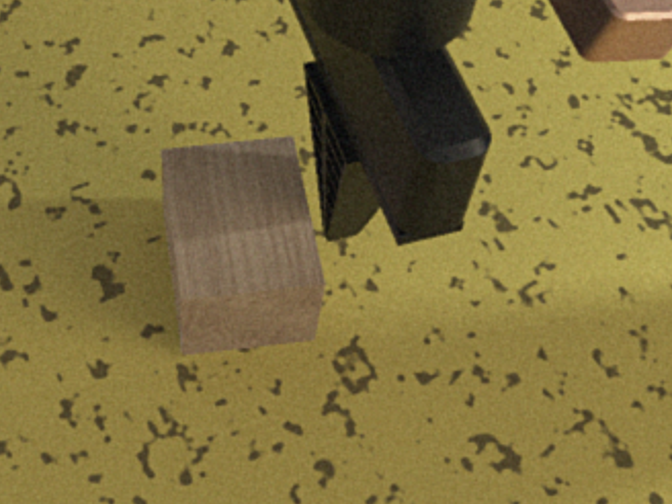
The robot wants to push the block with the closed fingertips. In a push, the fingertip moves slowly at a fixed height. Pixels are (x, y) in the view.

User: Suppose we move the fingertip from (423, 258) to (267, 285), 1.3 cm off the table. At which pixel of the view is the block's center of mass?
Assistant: (238, 245)

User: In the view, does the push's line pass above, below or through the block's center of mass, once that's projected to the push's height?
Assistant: Below it

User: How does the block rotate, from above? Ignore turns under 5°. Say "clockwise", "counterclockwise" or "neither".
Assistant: clockwise
